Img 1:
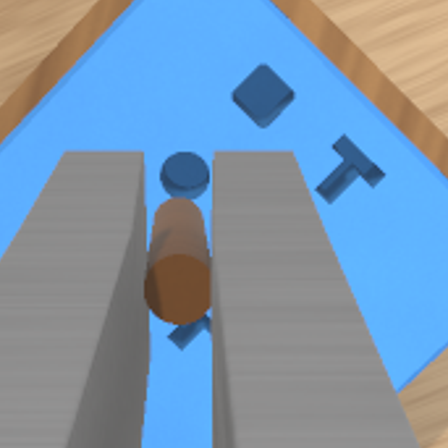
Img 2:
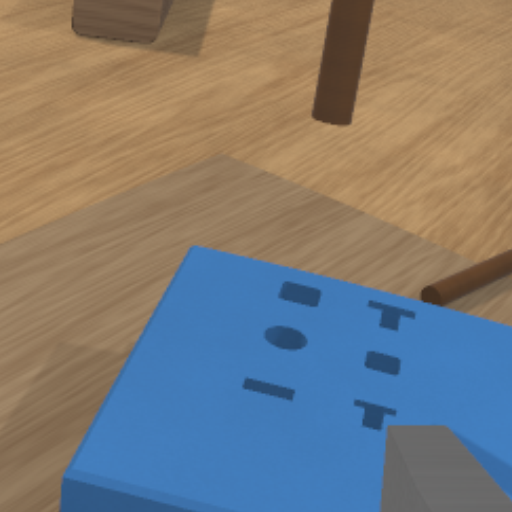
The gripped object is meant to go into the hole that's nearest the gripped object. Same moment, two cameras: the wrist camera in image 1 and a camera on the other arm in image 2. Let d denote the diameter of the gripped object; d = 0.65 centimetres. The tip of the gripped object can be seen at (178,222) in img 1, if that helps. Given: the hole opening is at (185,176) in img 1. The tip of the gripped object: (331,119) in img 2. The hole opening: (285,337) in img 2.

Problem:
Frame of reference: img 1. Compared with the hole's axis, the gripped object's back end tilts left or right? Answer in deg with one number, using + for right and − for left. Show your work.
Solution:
Leading end at (178,222)
50 mm back along its center line: (179,288)
If it were straight, that would be at (159,328)
The difference has a component of 20.7 px right
At about 10.93 px/mm, that's 20.7 / 10.93 = 1.9 mm
Its back end leans asin(1.9 / 50) = 2° that way, so its leading end points left
So: 2
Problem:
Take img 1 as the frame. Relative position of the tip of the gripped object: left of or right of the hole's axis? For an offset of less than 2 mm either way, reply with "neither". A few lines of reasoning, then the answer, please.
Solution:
Leading end at (178,222), hole at (185,176)
Gap along the axis ≈ 41.4 mm
Pushed straight in, it lands at (187,171)
Its miss has a component of 3.0 px right
Scale that way ≈ 6.33 px/mm
Offset = 3.0 / 6.33 = 0.5 mm
So: neither
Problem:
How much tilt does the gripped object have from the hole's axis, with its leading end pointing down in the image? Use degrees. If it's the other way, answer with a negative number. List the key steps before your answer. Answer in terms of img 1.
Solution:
Leading end at (178,222)
50 mm back along its center line: (179,288)
If it were straight, that would be at (159,328)
The difference has a component of 39.8 px up in the image
At about 10.56 px/mm, that's 39.8 / 10.56 = 3.8 mm
Its back end leans asin(3.8 / 50) = 4° that way, so its leading end points down in the image
So: 4
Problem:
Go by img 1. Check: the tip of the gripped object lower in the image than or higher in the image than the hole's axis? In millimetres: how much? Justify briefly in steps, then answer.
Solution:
Leading end at (178,222), hole at (185,176)
Gap along the axis ≈ 41.4 mm
Pushed straight in, it lands at (187,171)
Its miss has a component of 4.7 px up in the image
Scale that way ≈ 6.28 px/mm
Offset = 4.7 / 6.28 = 0.7 mm
So: higher, 0.7 mm
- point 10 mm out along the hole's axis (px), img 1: (182,186)
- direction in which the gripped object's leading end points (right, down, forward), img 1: [-0.04, -0.18, 0.98]
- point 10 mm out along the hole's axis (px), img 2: (296,289)
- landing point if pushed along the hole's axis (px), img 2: (285,335)
